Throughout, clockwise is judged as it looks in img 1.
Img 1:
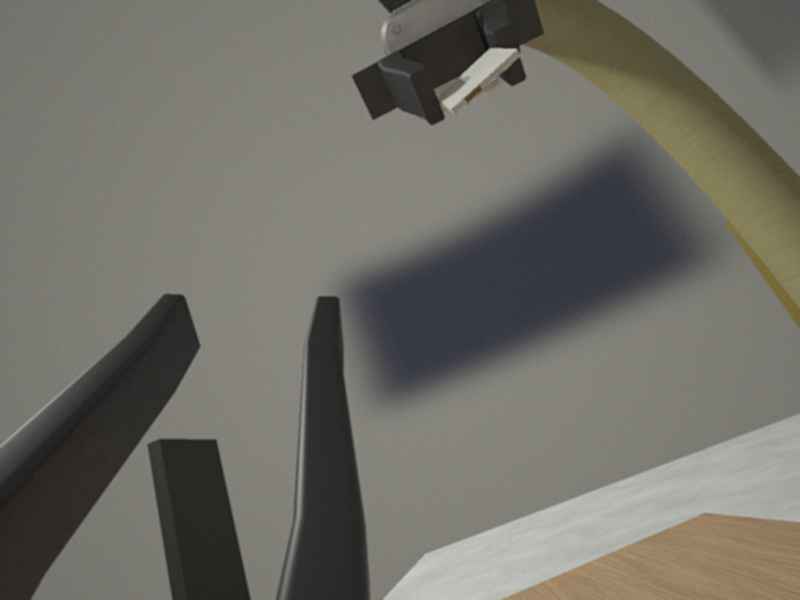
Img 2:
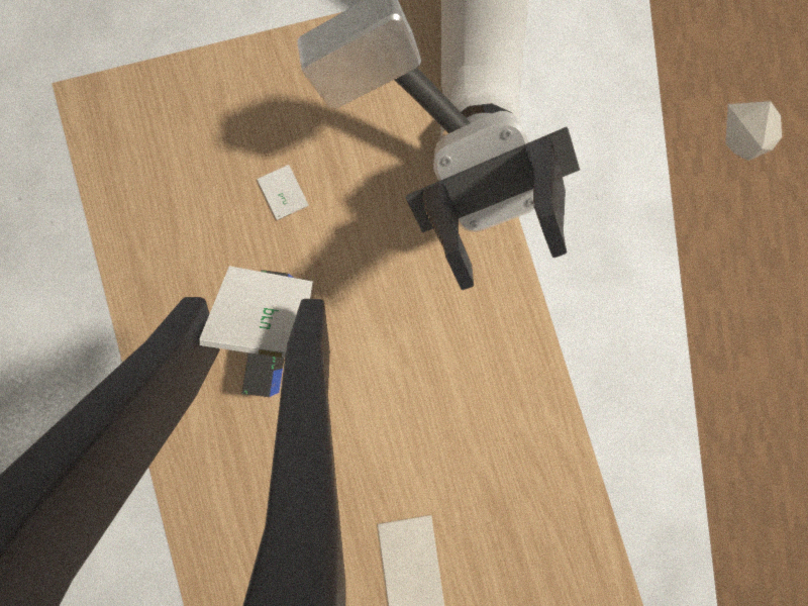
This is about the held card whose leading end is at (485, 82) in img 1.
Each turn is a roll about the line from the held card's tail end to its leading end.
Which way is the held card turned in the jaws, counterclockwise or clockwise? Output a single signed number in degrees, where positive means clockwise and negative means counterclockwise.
-15.5

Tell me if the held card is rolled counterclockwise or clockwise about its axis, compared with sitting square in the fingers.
counterclockwise
